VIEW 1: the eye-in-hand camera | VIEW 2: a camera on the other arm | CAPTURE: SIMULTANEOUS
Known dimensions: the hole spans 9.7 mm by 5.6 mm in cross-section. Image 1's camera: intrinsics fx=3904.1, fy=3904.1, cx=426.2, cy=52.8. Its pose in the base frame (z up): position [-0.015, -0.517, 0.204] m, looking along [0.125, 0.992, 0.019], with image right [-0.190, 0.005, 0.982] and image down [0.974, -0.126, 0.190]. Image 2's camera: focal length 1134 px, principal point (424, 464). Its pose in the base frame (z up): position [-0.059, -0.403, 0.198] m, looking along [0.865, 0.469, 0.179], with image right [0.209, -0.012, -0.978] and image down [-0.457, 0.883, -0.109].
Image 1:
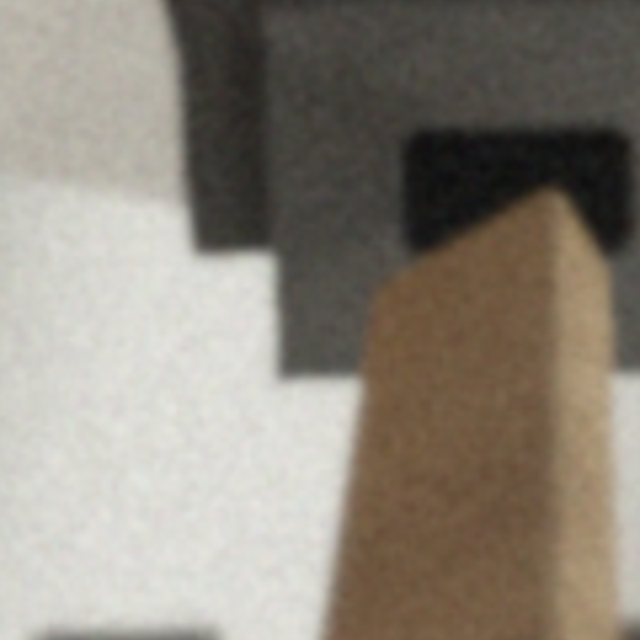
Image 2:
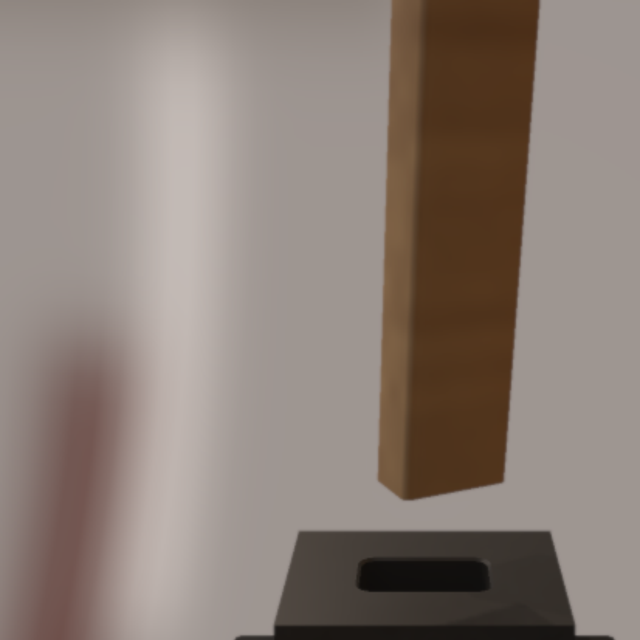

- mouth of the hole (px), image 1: (515, 193)
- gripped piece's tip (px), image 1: (490, 287)
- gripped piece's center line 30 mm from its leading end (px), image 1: (474, 545)
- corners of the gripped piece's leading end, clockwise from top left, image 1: (368, 290), (555, 186), (613, 283), (426, 386)
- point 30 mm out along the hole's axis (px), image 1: (542, 459)
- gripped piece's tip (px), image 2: (441, 480)
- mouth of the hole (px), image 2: (424, 574)
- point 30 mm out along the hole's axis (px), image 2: (424, 158)
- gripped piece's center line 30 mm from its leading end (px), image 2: (463, 49)
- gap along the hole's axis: 7 mm
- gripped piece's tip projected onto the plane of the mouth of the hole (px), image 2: (440, 564)
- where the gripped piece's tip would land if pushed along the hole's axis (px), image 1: (486, 233)

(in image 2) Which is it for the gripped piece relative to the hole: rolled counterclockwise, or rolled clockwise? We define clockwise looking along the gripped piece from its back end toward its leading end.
counterclockwise

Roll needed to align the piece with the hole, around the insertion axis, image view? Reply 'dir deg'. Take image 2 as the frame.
cw 30

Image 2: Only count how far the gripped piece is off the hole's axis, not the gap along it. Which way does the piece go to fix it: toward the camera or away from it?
Toward the camera, 2 mm.

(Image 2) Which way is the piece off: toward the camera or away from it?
Away from the camera, 2 mm.

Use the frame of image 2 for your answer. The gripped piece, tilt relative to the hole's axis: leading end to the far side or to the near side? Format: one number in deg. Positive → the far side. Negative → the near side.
3

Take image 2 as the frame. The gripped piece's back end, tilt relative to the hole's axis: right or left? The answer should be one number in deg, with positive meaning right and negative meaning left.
2

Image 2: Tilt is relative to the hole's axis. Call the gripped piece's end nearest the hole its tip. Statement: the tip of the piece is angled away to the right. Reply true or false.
false

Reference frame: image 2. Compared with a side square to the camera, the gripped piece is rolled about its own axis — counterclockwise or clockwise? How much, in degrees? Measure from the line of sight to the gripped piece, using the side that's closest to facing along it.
counterclockwise, 31°
